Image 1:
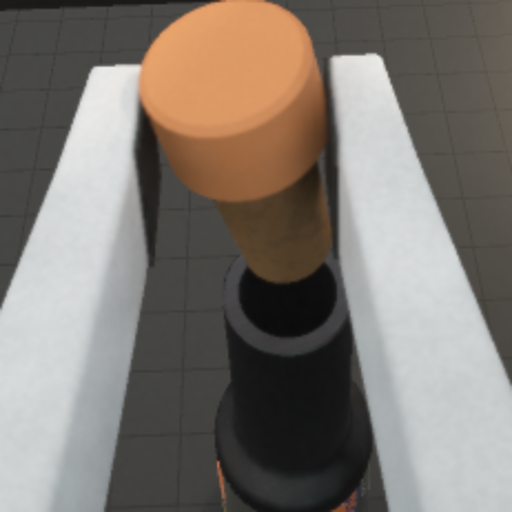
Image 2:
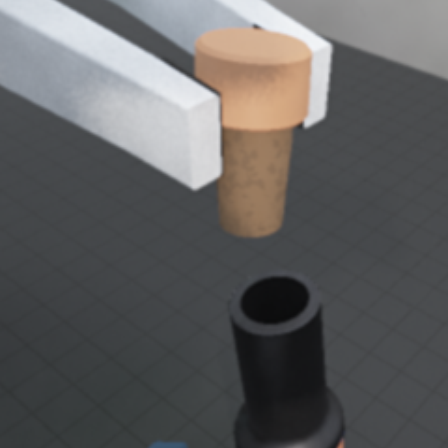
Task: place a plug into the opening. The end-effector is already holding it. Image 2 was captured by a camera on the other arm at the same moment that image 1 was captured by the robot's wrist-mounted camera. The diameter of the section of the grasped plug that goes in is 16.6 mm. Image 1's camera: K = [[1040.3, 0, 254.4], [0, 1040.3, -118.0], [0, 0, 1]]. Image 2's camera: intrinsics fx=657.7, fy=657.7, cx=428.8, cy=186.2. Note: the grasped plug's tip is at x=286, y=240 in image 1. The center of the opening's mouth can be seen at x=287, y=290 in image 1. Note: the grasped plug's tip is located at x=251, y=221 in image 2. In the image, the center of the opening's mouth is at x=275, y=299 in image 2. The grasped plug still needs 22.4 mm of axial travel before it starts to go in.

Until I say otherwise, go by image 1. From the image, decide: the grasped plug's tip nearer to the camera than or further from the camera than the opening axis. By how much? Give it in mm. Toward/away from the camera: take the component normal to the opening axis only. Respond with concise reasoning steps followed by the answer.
Image 1: tip at x=286, y=240, opening at x=287, y=290
Image 2: tip at x=251, y=221, opening at x=275, y=299
Let g be the gap along the axis, d the offset away from image 1's camera, and s the offset to the right in image 1
s ≈ 0.2 mm
In image 1 it looks 7.2 mm out along the axis: 0.51 g + 0.86 d = 7.2
In image 2 it looks 18.6 mm out along the axis: 0.72 g - 0.54 d - 0.44 s = 18.6
Solving: g = 22.3 mm, d = -4.9 mm
So: nearer, 4.9 mm
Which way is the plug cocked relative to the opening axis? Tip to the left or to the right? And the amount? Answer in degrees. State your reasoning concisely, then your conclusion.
Tip at x=286, y=240
30 mm back along its center line: x=244, y=119
If it were straight, that would be at x=282, y=113
The difference has a component of 38.2 px to the left
At about 7.29 px/mm, that's 38.2 / 7.29 = 5.2 mm
Its rear end leans asin(5.2 / 30) = 10° that way, so its tip points to the right
So: right, 10°
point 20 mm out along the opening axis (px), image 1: x=285, y=221
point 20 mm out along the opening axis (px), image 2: x=267, y=237
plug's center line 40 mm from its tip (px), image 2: x=255, y=53
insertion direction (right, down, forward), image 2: [-0.05, 0.82, 0.57]
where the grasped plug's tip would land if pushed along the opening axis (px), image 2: x=260, y=291
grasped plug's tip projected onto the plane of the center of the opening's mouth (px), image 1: x=289, y=317
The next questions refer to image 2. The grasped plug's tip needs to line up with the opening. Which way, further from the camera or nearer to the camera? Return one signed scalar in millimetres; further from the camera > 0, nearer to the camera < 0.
-3.8
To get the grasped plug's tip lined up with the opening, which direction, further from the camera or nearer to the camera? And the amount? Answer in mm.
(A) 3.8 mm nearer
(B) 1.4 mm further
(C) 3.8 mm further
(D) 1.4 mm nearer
A
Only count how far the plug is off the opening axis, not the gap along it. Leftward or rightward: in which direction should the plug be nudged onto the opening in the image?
Rightward
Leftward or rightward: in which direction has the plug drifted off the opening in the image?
Leftward
